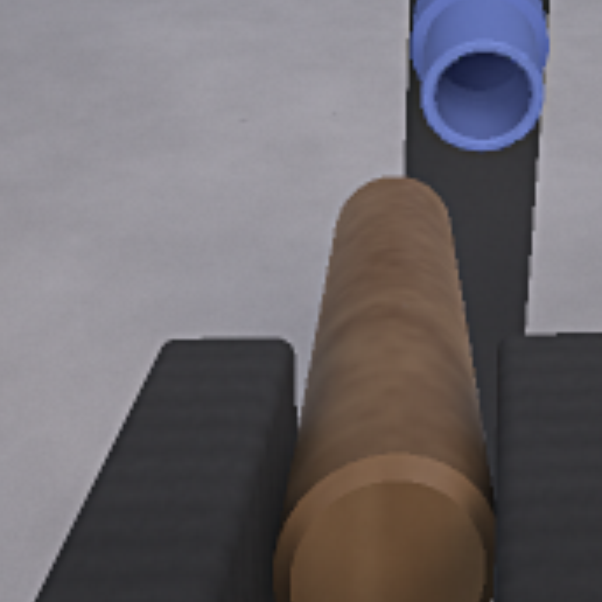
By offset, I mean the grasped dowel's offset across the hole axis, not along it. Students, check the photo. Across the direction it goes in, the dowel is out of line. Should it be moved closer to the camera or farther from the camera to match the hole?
Closer
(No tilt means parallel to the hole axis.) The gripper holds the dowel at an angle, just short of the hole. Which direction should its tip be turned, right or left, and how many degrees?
Right, 2 degrees
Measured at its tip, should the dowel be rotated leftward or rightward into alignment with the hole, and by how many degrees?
Rightward, 2°
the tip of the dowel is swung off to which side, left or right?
left
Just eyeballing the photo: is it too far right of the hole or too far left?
It's too far left.
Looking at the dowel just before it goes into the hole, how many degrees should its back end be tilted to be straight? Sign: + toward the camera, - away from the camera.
-16°
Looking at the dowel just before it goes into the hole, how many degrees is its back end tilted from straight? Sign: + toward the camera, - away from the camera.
+16°
